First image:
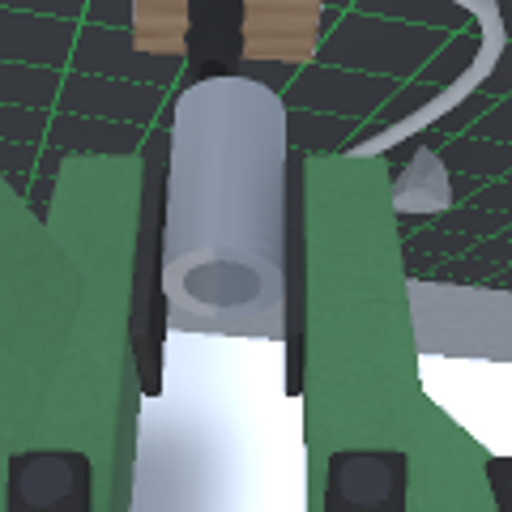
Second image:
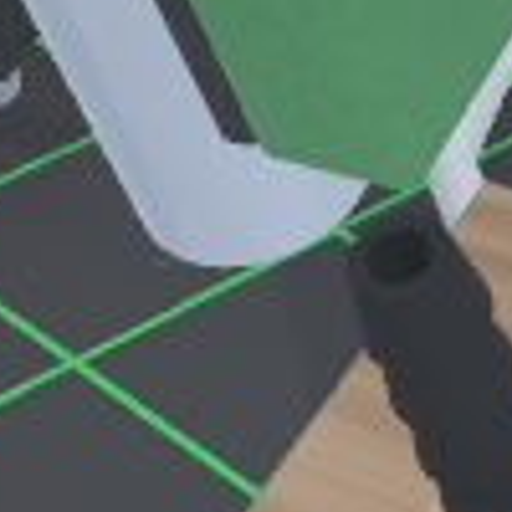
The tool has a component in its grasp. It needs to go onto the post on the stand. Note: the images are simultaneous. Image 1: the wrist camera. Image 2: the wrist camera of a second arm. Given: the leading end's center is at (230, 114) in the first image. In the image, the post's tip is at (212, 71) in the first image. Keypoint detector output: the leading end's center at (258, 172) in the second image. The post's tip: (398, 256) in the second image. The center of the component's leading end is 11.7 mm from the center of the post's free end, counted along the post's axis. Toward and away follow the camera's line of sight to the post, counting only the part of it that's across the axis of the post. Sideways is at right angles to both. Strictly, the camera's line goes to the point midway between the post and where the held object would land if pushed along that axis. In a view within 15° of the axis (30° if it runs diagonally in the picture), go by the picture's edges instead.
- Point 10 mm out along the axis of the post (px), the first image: (209, 127)
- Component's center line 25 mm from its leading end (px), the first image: (223, 283)
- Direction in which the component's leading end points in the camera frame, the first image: [0.00, -0.81, 0.58]
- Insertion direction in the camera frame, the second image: [0.18, 0.62, 0.77]
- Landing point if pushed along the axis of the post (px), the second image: (321, 300)
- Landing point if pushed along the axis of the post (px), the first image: (233, 47)
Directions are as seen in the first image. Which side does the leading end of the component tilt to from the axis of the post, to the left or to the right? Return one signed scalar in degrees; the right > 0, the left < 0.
0
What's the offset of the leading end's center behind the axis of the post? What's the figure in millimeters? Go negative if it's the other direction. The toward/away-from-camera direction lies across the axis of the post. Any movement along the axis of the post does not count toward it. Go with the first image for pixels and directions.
-4.4
